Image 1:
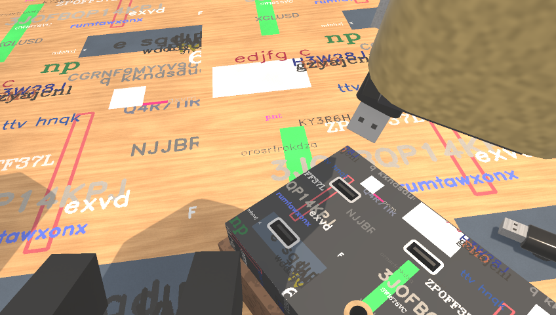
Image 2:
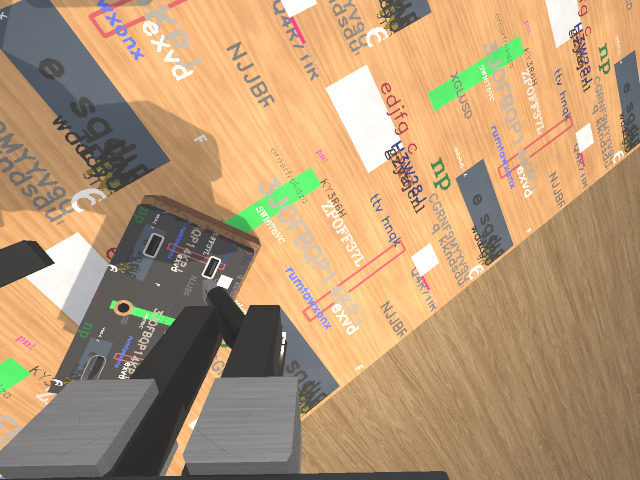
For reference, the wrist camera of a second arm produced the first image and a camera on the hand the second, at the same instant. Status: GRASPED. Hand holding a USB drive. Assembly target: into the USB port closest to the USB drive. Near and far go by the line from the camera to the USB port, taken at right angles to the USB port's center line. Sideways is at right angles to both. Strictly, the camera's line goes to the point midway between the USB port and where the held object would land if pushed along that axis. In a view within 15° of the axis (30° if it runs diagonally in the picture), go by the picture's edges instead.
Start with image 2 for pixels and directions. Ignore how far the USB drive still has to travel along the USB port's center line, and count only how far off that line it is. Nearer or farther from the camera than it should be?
farther

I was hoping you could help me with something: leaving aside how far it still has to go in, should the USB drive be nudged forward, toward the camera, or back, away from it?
forward

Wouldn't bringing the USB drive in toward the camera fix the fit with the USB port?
Yes

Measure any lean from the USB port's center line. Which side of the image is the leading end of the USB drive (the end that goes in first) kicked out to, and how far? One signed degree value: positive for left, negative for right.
30°

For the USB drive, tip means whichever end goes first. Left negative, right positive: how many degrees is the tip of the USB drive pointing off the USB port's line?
-30°

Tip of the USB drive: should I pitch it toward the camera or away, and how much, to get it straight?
Away, 4°

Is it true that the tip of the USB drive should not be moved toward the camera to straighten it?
Yes

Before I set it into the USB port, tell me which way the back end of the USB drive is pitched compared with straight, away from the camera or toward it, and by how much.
Away from the camera by 4°

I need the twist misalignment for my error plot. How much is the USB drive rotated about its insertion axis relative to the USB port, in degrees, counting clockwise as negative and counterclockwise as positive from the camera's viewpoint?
27°

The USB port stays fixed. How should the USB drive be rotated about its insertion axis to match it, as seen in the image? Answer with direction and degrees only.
clockwise 27 degrees

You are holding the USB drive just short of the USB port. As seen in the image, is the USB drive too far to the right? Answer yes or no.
Yes
